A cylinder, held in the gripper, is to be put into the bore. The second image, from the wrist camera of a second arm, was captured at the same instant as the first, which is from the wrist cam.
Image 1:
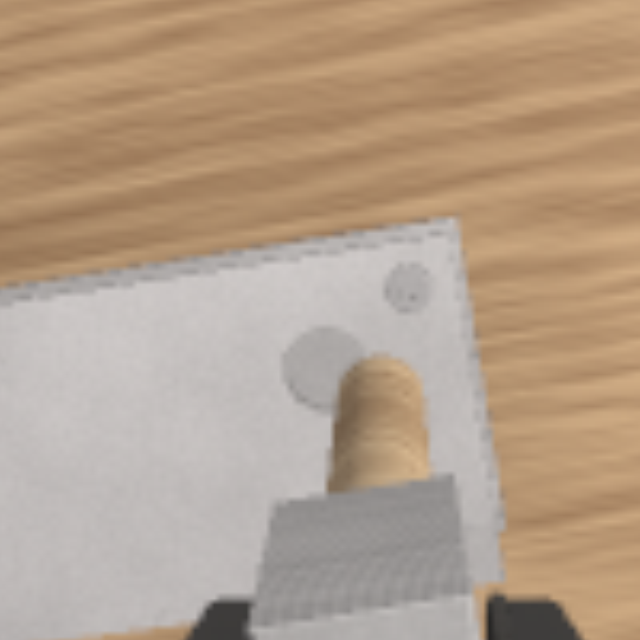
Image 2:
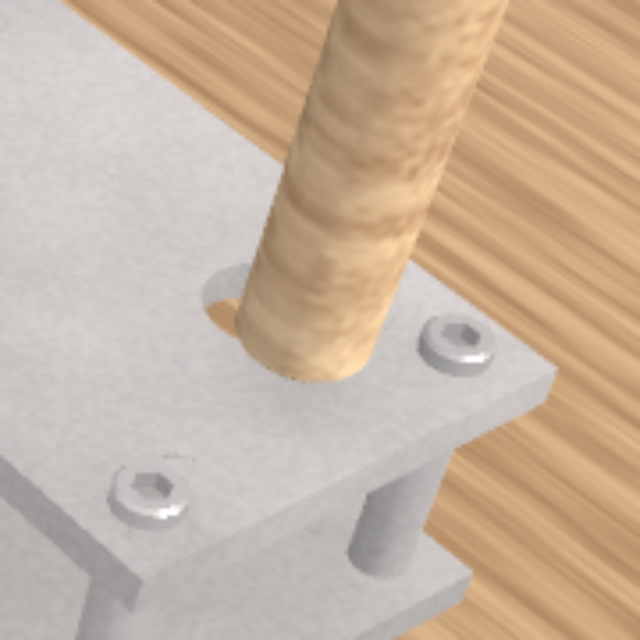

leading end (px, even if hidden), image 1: (380, 396)
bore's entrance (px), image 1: (326, 369)
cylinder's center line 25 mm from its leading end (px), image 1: (380, 457)
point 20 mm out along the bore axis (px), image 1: (303, 403)
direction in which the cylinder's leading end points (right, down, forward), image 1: [0.00, -0.16, 0.99]
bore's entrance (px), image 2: (269, 305)
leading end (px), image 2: (301, 338)
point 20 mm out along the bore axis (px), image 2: (338, 75)
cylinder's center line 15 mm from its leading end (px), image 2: (358, 178)
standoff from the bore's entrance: 2.7 mm
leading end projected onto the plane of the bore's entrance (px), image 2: (292, 367)
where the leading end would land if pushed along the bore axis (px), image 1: (382, 391)
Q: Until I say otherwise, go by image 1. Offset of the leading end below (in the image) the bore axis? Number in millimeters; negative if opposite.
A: 2.6
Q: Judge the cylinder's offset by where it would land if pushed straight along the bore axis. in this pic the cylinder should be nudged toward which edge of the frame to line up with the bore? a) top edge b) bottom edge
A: a
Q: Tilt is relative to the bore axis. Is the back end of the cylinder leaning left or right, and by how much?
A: Right, 5°
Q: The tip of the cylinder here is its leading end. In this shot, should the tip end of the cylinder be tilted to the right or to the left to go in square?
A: It should be tilted to the right.
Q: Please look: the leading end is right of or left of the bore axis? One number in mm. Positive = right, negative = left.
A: 6.7
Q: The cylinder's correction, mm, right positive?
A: -6.7 mm
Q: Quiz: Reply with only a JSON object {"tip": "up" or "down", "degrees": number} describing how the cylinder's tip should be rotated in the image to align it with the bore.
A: {"tip": "down", "degrees": 3}
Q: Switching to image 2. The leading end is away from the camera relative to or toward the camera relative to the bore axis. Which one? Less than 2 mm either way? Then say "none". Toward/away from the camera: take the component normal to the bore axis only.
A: toward
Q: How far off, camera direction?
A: 6.6 mm too close to the camera.
